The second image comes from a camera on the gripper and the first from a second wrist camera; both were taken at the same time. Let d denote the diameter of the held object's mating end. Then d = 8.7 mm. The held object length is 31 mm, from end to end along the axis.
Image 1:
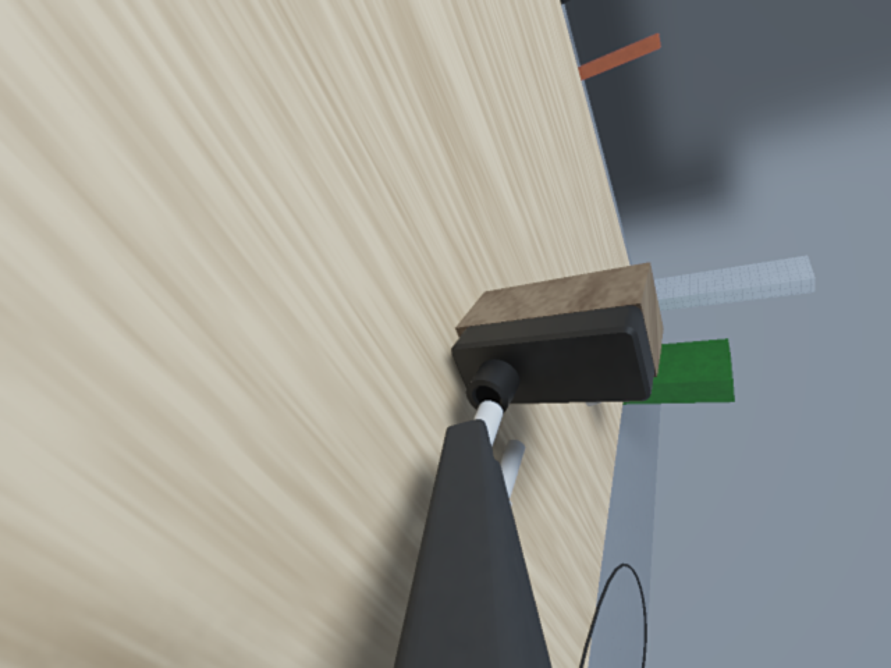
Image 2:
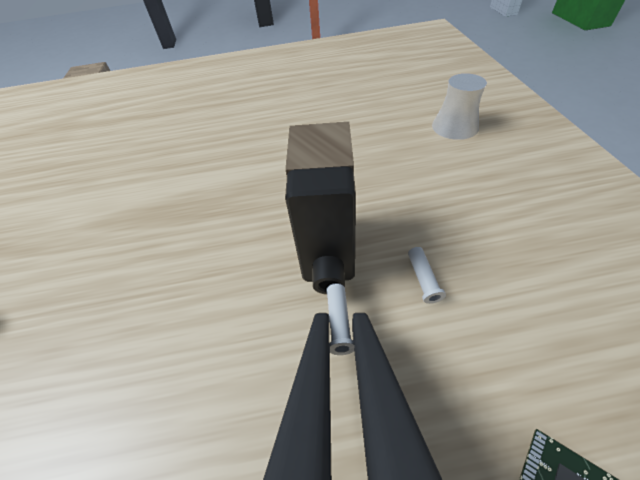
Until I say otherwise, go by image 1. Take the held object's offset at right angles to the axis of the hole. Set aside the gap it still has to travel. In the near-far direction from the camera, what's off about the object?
It's too far from the camera.
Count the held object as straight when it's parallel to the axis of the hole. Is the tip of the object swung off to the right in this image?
No.
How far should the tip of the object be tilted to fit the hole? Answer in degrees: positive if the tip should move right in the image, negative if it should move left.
+5.8°
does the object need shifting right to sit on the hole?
no
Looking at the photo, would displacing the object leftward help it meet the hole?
Yes
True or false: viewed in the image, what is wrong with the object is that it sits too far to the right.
True
